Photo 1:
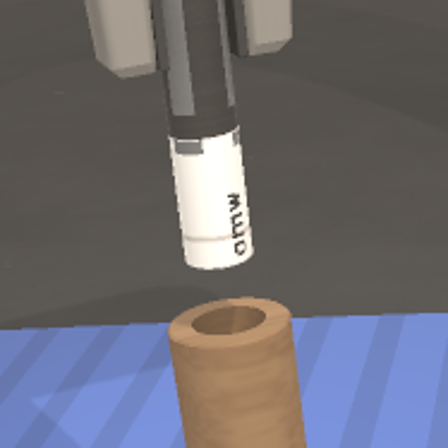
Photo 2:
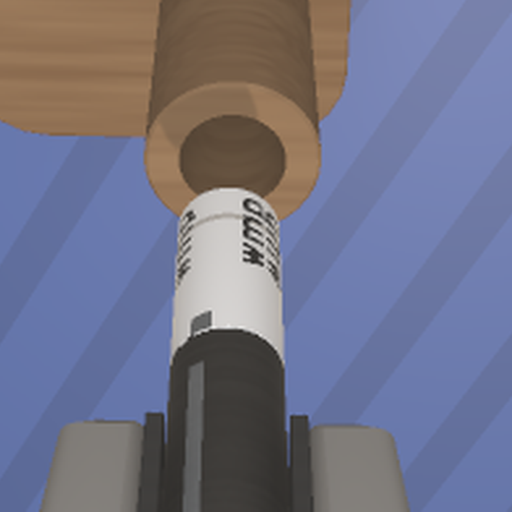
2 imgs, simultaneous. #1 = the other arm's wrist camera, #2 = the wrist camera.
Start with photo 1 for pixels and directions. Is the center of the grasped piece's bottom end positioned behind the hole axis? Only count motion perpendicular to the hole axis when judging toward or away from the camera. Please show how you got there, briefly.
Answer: Photo 1: tip at (219, 258), hole at (228, 320)
Photo 2: tip at (228, 227), hole at (232, 160)
Let g be the gap along the axis, d the offset away from photo 1's camera, and s the offset to the right in photo 1
s ≈ -0.1 mm
In photo 1 it looks 9.7 mm out along the axis: 0.93 g + 0.36 d = 9.7
In photo 2 it looks 6.7 mm out along the axis: 0.58 g - 0.79 d + 0.19 s = 6.7
Solving: g = 10.7 mm, d = -0.7 mm
Answer: No
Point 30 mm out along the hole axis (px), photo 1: (204, 136)
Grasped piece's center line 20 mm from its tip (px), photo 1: (203, 133)
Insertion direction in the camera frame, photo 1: [0.07, 0.89, 0.44]
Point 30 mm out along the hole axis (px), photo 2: (230, 358)
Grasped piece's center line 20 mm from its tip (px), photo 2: (227, 369)
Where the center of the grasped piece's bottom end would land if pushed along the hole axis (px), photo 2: (229, 165)
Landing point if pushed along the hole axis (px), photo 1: (228, 322)
